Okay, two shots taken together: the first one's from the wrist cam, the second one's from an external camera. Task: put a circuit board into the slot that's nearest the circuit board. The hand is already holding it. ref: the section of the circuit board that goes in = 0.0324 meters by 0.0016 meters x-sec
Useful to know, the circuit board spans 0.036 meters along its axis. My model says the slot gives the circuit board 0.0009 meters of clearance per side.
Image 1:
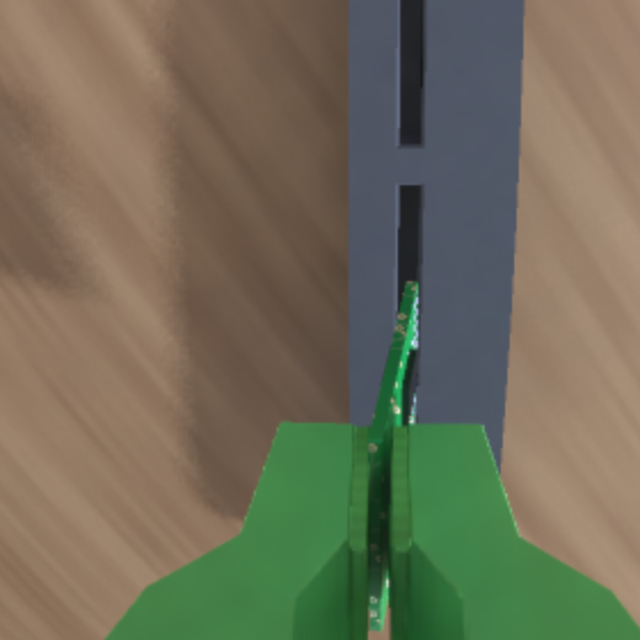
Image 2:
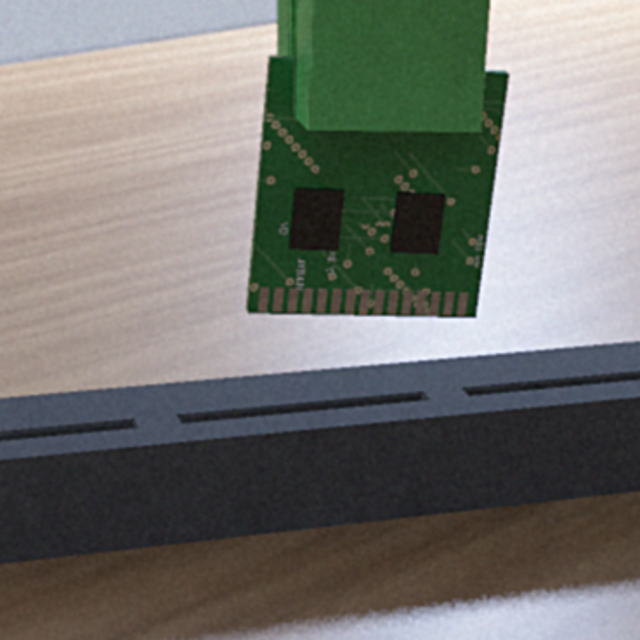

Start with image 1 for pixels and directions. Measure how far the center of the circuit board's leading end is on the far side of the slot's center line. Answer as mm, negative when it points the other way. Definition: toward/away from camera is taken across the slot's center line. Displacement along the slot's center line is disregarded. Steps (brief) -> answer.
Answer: Image 1: leading end at (410, 376), slot at (408, 289)
Image 2: leading end at (363, 314), slot at (304, 407)
Let g be the gap along the axis, d the offset away from image 1's camera, and s the offset to the right in image 1
s ≈ -0.3 mm
In image 1 it looks 12.9 mm out along the axis: 0.39 g + 0.92 d = 12.9
In image 2 it looks 12.5 mm out along the axis: 0.95 g + 0.08 d + 0.31 s = 12.5
Solving: g = 12.5 mm, d = 8.7 mm
So: 8.7

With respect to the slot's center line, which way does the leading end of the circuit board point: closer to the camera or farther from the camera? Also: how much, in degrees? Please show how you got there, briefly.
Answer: Leading end at (410, 376)
30 mm back along its center line: (382, 512)
If it were straight, that would be at (416, 493)
The difference has a component of 19.0 px farther from the camera
At about 6.51 px/mm, that's 19.0 / 6.51 = 2.9 mm
Its tail end leans asin(2.9 / 30) = 6° that way, so its leading end points closer to the camera
So: Closer, 6°

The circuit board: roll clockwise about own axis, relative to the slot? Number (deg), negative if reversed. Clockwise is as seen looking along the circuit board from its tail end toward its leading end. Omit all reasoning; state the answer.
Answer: 0

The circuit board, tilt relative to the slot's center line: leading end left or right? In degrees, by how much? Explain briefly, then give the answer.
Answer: Leading end at (410, 376)
30 mm back along its center line: (382, 512)
If it were straight, that would be at (416, 493)
The difference has a component of 35.6 px left
At about 8.42 px/mm, that's 35.6 / 8.42 = 4.2 mm
Its tail end leans asin(4.2 / 30) = 8° that way, so its leading end points right
So: Right, 8°
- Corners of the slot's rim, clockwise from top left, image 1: (398, 186), (420, 186), (416, 384), (396, 384)
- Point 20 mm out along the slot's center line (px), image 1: (411, 346)
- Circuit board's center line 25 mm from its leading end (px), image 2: (382, 143)
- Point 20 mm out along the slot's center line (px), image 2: (299, 268)
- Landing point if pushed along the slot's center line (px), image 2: (365, 400)
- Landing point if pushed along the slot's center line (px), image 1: (408, 338)
